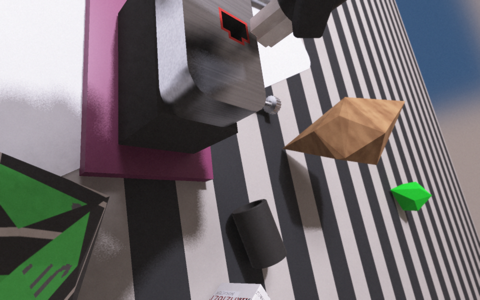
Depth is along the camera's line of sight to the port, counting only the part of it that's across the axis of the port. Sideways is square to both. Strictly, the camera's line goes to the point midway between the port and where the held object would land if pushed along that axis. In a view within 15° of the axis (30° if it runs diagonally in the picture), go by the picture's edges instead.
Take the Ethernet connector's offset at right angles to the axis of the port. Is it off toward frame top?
No
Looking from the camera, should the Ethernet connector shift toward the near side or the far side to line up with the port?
Near side
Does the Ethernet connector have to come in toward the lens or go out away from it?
in
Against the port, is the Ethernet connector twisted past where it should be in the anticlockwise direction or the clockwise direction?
clockwise
